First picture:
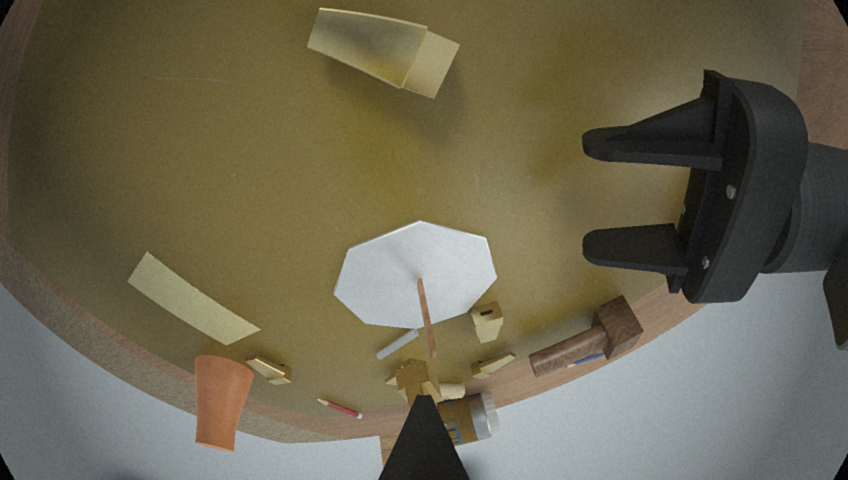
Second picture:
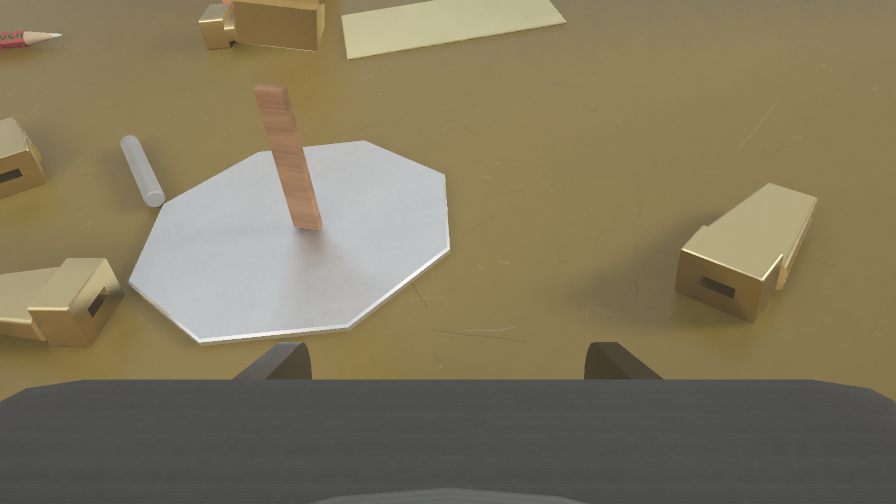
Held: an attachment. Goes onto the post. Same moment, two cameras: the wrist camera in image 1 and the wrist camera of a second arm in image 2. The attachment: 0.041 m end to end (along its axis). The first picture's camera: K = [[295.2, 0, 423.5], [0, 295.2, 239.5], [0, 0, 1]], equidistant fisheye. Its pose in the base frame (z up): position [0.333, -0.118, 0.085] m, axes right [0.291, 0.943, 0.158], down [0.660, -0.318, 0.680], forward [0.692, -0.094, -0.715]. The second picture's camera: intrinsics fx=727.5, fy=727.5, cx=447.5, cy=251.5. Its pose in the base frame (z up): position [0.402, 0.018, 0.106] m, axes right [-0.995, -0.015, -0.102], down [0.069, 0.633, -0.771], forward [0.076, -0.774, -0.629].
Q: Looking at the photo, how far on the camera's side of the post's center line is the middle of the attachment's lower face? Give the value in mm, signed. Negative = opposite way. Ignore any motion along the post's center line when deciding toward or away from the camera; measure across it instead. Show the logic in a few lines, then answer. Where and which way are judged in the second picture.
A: The second picture: leading end at [281, 34], post at [269, 85]
The first picture: leading end at [417, 376], post at [433, 355]
Let g be the gap along the axis, d the offset away from the second picture's camera, and s the offset to the right in the second picture
s ≈ 6.0 mm
In the second picture it looks 11.1 mm out along the axis: 0.91 g + 0.41 d - 0.01 s = 11.1
In the first picture it looks -8.6 mm across the axis (right is positive): -0.88 d - 0.48 s = -8.6
Solving: g = 9.3 mm, d = 6.5 mm
Answer: -6.5

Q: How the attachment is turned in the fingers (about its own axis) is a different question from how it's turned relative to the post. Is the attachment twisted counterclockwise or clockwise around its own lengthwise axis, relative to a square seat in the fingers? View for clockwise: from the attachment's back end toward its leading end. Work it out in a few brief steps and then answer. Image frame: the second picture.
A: Across its leading end, its midline runs from [241, 29] to [321, 38]
Square in the fingers, that would run from [246, 23] to [317, 44]
So it's rolled about 19° counterclockwise
Answer: counterclockwise

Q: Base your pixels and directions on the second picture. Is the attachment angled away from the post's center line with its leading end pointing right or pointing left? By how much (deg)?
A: left, 10°

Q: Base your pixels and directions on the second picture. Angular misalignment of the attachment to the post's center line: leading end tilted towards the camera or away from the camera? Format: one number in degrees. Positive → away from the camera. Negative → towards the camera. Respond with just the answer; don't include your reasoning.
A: 8

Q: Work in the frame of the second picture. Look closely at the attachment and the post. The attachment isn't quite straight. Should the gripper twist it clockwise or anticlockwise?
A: clockwise

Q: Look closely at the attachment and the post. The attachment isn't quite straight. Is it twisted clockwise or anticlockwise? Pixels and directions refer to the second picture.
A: anticlockwise

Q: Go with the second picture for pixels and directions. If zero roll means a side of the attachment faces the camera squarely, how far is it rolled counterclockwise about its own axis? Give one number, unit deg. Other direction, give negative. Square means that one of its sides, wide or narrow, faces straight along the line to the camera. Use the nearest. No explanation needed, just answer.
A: -12

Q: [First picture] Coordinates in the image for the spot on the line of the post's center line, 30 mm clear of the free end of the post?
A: [446, 418]

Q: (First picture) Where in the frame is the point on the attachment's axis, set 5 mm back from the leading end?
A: [419, 385]

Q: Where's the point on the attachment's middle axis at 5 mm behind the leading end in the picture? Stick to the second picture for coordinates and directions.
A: [280, 14]

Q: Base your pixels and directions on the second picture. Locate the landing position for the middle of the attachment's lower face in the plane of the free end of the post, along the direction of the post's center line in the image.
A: [290, 70]

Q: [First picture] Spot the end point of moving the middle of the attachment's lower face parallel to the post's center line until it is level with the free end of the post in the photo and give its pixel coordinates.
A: [414, 357]

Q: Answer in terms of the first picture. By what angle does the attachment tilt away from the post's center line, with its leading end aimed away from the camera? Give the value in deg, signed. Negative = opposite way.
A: 13

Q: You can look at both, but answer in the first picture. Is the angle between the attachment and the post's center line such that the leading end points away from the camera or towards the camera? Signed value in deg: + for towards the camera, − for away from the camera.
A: -13
